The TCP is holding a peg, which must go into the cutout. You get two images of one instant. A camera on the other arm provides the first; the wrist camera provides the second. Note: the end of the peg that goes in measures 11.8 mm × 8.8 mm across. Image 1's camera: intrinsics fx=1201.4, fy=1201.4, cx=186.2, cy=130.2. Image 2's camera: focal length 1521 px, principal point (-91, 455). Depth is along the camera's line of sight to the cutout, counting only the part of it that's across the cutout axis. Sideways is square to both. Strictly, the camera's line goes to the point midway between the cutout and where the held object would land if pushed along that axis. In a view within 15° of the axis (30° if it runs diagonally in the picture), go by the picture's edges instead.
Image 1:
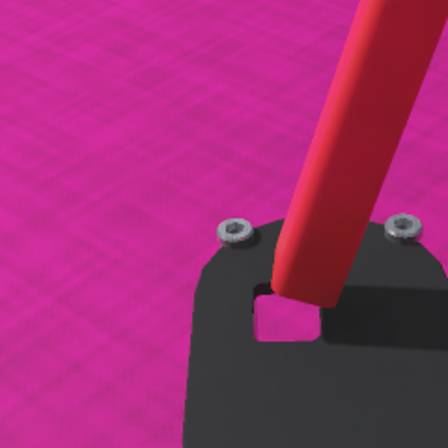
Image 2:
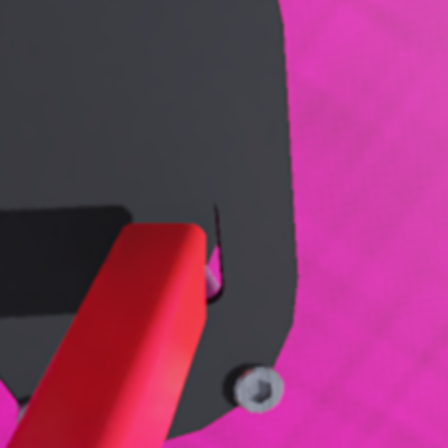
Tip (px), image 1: (304, 277)
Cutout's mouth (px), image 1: (285, 310)
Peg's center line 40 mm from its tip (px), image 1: (399, 16)
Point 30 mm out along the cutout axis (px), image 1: (277, 124)
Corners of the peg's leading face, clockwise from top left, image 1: (279, 245), (333, 260), (330, 310), (273, 294)
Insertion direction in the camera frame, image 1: [0.08, 0.84, 0.53]
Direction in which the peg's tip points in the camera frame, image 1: [-0.22, 0.82, 0.53]
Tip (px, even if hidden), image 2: (163, 275)
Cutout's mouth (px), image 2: (179, 256)
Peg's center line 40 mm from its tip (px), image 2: (93, 438)
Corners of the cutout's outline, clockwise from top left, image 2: (132, 208), (217, 195), (225, 302), (143, 314)
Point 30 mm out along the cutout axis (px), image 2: (234, 350)
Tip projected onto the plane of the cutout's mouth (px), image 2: (154, 259)
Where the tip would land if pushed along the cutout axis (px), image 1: (305, 310)
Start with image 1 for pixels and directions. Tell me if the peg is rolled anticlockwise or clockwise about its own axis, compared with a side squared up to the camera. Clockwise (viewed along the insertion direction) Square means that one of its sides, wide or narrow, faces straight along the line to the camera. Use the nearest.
Anticlockwise
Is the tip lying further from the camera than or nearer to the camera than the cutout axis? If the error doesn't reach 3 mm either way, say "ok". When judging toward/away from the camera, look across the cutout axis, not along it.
ok
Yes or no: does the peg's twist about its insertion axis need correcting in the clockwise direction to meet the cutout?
No
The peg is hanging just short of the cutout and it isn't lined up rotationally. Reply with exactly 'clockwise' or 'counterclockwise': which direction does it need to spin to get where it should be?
counterclockwise
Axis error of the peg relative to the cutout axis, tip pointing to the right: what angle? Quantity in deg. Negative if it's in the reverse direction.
-17
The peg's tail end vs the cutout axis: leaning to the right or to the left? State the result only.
Right
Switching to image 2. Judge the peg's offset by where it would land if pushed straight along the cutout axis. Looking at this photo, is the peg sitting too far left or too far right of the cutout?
It's sitting too far left.
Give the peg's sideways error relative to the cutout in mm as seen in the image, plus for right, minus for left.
-2.5 mm
